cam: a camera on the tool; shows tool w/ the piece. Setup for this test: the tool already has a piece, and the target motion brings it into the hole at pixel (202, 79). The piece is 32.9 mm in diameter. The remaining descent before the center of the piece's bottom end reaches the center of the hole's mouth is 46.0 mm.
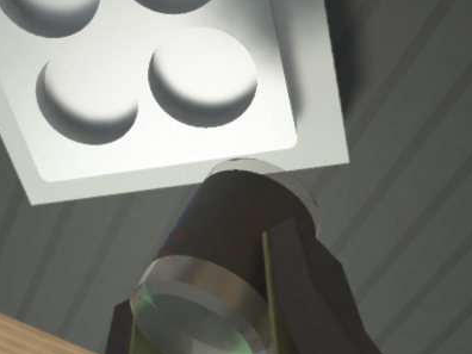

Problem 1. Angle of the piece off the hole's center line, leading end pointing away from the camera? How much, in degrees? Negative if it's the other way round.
-13
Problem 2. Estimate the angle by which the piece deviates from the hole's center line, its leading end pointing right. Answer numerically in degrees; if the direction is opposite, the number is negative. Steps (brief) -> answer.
Leading end at (263, 201)
30 mm back along its center line: (218, 287)
If it were straight, that would be at (256, 278)
The difference has a component of 34.1 px left
At about 4.37 px/mm, that's 34.1 / 4.37 = 7.8 mm
Its back end leans asin(7.8 / 30) = 15° that way, so its leading end points right
=> 15
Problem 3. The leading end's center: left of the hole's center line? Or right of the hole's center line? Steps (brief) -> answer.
Leading end at (263, 201), hole at (202, 79)
Gap along the axis ≈ 46.0 mm
Pushed straight in, it lands at (270, 120)
Its miss has a component of 74.8 px right
Scale that way ≈ 3.04 px/mm
Offset = 74.8 / 3.04 = 24.6 mm
=> right
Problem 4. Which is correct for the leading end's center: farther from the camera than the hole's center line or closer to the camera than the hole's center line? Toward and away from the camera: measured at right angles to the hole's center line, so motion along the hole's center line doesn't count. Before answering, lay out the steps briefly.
Leading end at (263, 201), hole at (202, 79)
Gap along the axis ≈ 46.0 mm
Pushed straight in, it lands at (270, 120)
Its miss has a component of 27.0 px farther from the camera
Scale that way ≈ 2.72 px/mm
Offset = 27.0 / 2.72 = 9.9 mm
=> farther
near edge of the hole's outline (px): (210, 28)
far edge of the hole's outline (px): (194, 127)
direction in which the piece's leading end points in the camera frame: [0.41, -0.59, 0.70]
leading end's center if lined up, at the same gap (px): (178, 152)
